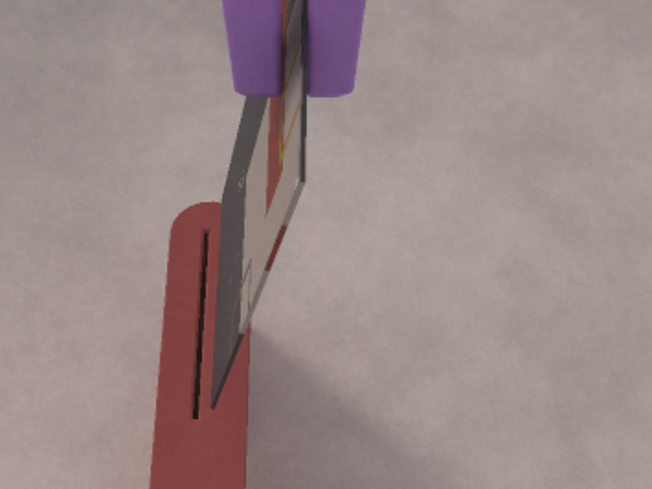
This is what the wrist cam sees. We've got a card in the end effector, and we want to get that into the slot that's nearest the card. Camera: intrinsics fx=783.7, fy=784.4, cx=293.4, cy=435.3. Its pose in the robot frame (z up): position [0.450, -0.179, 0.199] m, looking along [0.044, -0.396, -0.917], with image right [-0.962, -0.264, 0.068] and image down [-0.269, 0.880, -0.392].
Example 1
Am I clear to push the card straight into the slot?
Not yet. Tilt the card's top 8° to the left and 7° away from the viewer, pivoting on its bottom. Move the card 4.3 mm to the left and 4.3 mm away from the viewer. Then push it straight in.

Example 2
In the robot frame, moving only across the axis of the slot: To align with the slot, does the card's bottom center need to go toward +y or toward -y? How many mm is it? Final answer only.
2.5 mm -y

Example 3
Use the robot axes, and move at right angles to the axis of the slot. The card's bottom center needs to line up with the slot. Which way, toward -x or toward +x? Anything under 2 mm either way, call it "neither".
+x

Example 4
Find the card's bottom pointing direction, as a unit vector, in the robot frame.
[0.18, -0.06, -0.98]

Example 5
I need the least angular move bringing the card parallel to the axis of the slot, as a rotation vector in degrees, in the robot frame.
[3, 10, 0]

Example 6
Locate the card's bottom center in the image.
(218, 299)

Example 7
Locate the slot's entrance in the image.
(201, 319)

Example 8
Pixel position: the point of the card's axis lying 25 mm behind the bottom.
(234, 244)

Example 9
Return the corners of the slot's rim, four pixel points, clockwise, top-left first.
(203, 233), (208, 234), (198, 414), (192, 414)

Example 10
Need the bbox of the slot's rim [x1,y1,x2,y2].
[192, 233, 208, 414]

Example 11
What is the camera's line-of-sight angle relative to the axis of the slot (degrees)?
32

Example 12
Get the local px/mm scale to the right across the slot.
4.0

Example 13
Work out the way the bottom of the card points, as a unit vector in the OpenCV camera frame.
[-0.22, 0.29, 0.93]

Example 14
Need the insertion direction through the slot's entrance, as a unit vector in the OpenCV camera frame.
[-0.07, 0.39, 0.92]

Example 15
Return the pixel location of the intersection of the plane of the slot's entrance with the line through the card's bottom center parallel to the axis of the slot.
(219, 333)

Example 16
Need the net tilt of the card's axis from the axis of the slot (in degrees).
11
